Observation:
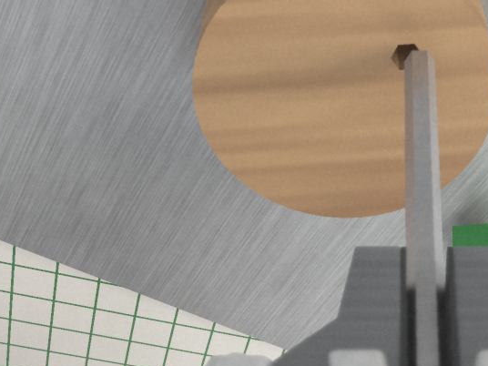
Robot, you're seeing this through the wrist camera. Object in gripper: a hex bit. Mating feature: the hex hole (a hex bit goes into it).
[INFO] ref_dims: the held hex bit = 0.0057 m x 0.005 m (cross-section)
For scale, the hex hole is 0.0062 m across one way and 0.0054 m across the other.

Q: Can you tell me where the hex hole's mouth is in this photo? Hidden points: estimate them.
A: [406, 57]
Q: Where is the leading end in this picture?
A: [419, 60]
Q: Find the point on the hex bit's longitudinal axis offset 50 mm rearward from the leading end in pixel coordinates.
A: [424, 253]
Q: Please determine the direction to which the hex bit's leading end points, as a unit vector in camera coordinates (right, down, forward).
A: [0.00, -0.78, 0.63]
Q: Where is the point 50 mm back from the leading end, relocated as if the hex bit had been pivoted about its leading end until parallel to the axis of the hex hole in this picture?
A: [442, 238]
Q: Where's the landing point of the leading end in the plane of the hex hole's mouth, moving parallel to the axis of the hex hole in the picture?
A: [418, 53]
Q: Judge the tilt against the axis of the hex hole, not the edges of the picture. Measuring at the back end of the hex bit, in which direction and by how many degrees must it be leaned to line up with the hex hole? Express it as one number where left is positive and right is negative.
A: -3°
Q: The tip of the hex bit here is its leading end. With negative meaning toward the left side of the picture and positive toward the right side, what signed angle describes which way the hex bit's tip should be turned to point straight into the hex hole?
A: -3°
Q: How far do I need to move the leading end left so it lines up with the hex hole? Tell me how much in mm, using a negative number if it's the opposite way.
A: 2.3
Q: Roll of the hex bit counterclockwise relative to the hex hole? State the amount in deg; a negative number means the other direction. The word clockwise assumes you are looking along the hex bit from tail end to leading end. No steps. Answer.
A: -3
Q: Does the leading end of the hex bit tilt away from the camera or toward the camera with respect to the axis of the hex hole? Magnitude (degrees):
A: toward, 3°
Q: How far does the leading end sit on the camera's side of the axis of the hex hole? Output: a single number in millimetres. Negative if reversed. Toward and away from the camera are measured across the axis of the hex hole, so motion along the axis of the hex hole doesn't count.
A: 0.3
